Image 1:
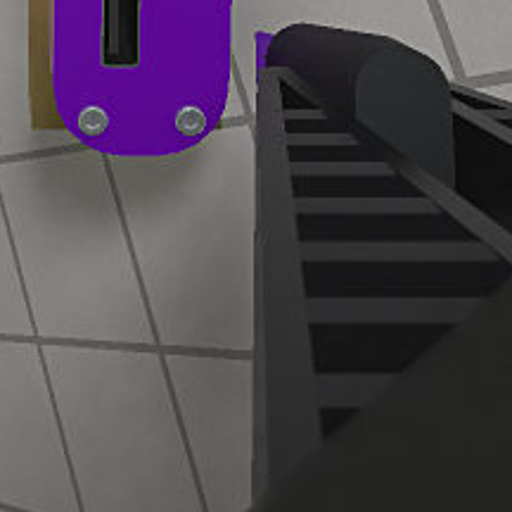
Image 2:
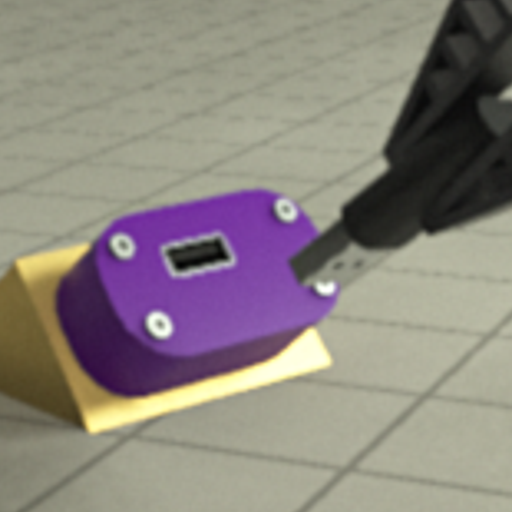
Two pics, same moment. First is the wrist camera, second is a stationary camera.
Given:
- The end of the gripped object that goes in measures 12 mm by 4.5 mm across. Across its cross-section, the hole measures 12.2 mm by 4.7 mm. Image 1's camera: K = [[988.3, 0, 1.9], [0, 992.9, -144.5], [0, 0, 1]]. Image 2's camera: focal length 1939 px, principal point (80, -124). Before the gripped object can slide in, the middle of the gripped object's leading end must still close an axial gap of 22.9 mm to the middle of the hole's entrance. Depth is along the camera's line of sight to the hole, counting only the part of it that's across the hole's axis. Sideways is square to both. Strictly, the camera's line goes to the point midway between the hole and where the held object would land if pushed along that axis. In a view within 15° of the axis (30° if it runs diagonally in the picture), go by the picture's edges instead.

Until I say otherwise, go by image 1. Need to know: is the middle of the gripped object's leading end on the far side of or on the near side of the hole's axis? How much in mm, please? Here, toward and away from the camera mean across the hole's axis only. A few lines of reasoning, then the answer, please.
Image 1: tip at (275, 82), hole at (120, 22)
Image 2: tip at (315, 272), hole at (198, 255)
Let g be the gap along the axis, d the offset away from image 1's camera, and s the offset to the right in image 1
s ≈ 13.1 mm
In image 1 it looks 12.8 mm out along the axis: 0.31 g + 0.94 d - 0.14 s = 12.8
In image 2 it looks 10.8 mm out along the axis: 0.68 g - 0.73 d + 0.08 s = 10.8
Solving: g = 22.9 mm, d = 8.0 mm
Answer: 8.0 mm to the far side
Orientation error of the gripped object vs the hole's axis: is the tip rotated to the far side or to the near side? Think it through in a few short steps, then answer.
Tip at (275, 82)
30 mm back along its center line: (361, 119)
If it were straight, that would be at (370, 207)
The difference has a component of 76.0 px to the near side
At about 10.94 px/mm, that's 76.0 / 10.94 = 6.9 mm
Its rear end leans asin(6.9 / 30) = 13° that way, so its tip points to the far side
Answer: far side
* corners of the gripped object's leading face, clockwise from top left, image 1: (254, 30), (293, 30), (296, 136), (257, 135)
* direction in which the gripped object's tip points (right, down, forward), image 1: [0.03, 0.12, 0.99]
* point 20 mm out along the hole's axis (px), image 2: (260, 192)
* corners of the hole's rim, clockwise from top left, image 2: (162, 248), (220, 235), (233, 261), (174, 275)
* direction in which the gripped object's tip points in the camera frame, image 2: [-0.62, 0.63, 0.48]
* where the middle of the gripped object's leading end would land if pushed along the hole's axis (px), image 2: (239, 341)
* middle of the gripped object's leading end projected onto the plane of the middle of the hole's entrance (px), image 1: (230, 23)
